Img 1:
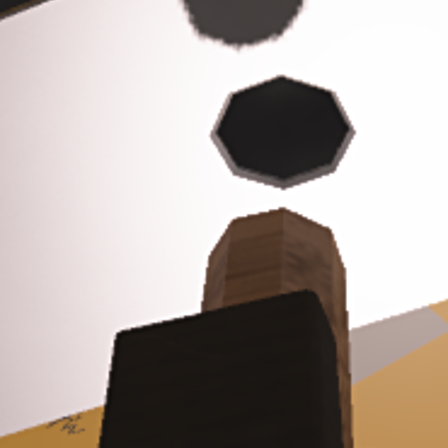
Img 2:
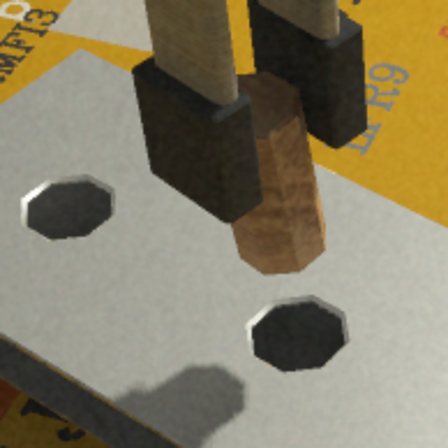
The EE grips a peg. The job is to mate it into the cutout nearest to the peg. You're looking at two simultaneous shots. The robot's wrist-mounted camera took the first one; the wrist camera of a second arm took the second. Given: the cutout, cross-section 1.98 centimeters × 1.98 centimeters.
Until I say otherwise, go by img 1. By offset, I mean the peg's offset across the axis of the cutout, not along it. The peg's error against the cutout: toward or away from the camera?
Toward
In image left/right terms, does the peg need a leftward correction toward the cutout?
No
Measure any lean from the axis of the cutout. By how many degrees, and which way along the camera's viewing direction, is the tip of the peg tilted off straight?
6° away from the camera
